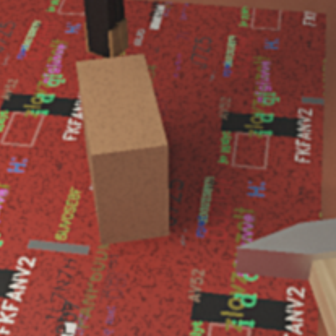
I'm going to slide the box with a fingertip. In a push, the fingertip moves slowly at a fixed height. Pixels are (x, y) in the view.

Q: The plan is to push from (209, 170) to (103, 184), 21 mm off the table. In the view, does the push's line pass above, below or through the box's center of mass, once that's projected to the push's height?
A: Below it

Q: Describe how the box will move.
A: It slides, and turns clockwise by about 50° (seen from above).
